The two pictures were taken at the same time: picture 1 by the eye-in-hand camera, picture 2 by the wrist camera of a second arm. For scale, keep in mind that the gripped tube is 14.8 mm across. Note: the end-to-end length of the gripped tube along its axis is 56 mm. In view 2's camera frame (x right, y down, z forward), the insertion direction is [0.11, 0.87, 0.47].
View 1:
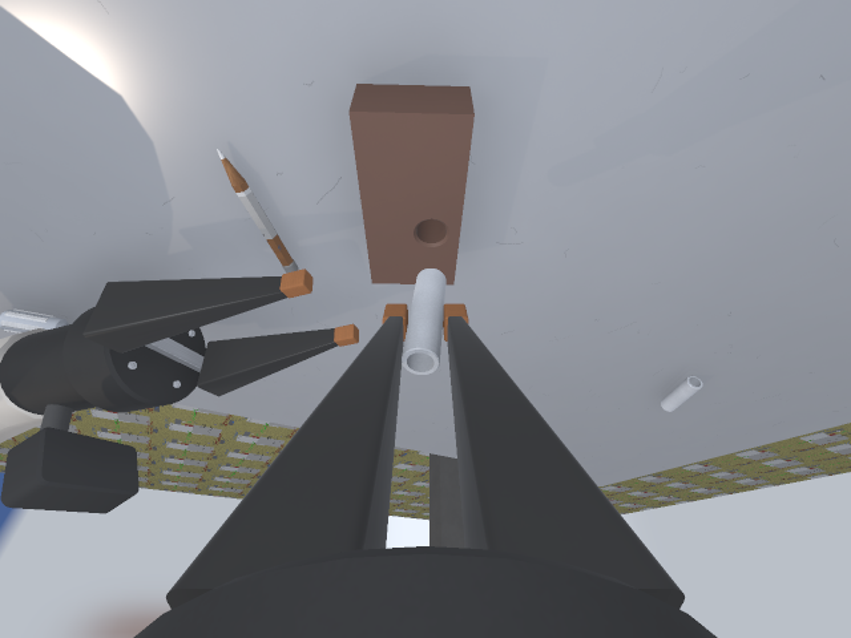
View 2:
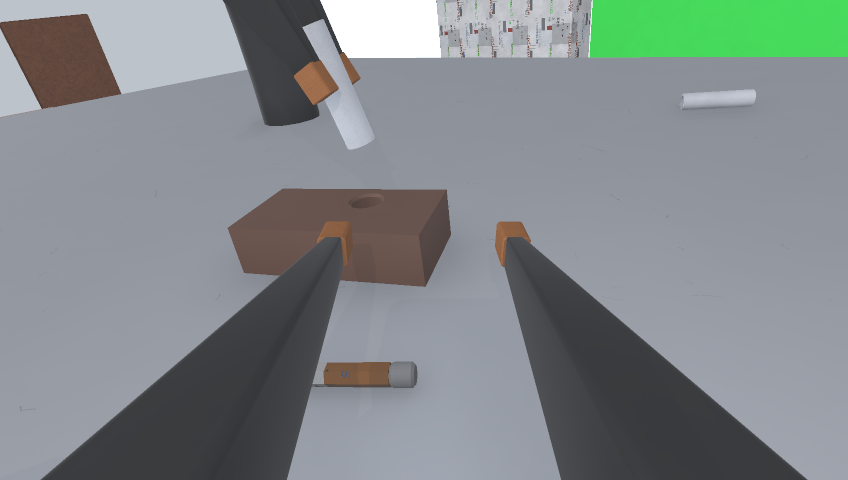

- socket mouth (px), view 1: x=431, y=233
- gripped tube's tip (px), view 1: x=431, y=280
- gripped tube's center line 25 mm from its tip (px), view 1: x=427, y=311
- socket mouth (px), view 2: x=366, y=200
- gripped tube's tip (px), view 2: x=361, y=142
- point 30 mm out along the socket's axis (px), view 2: x=355, y=145
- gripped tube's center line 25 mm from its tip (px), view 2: x=339, y=94
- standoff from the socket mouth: 31.7 mm
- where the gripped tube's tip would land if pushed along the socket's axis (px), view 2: x=372, y=200
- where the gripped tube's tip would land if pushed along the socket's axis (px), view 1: x=431, y=238

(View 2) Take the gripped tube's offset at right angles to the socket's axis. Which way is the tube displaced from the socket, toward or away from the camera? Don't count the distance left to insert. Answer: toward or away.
toward

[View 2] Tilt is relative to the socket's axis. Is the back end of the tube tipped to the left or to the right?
left

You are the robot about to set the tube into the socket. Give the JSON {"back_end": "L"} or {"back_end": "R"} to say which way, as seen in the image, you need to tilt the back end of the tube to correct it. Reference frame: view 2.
{"back_end": "R"}

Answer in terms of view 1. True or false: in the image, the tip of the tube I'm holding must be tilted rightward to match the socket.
False

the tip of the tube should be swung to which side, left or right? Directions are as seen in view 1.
left
